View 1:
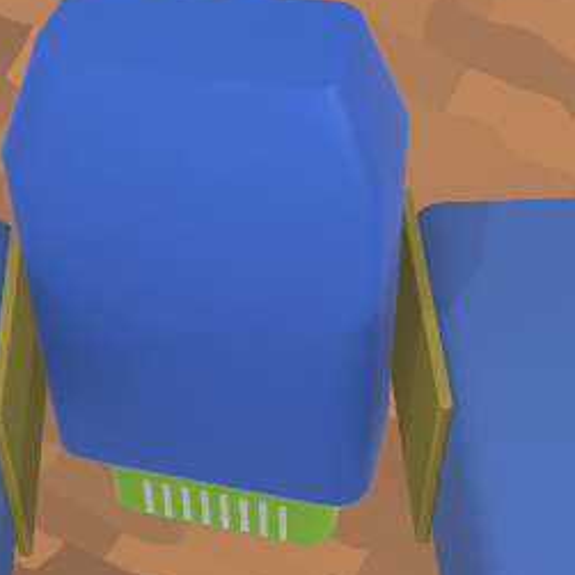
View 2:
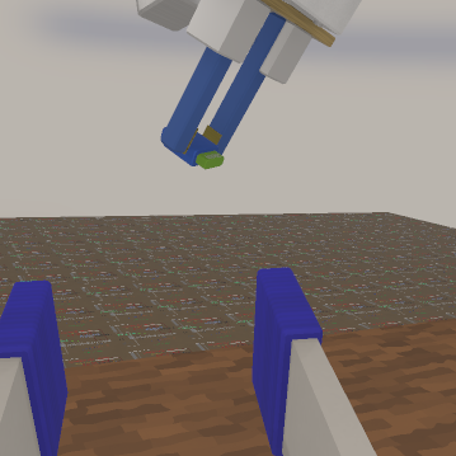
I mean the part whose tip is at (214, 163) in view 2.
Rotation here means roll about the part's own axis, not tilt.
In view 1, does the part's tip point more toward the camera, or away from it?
Away

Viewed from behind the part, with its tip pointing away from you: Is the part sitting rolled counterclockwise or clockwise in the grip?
Clockwise

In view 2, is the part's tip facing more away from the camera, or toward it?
Toward
